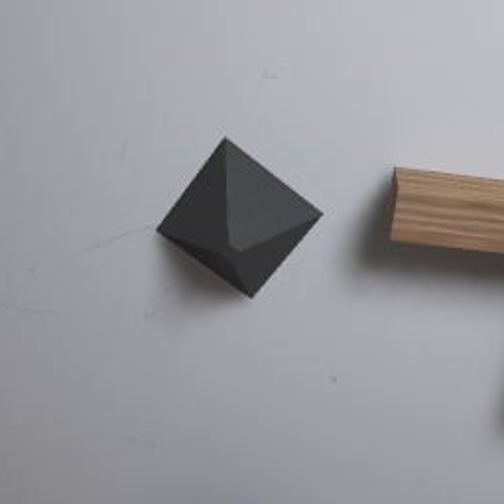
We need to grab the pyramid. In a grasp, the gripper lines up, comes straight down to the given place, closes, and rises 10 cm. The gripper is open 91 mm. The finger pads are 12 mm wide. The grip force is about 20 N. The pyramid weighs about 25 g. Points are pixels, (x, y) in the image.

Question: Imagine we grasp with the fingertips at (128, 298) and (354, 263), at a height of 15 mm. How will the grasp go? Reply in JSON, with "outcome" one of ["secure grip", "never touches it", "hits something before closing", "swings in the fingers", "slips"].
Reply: {"outcome": "slips"}
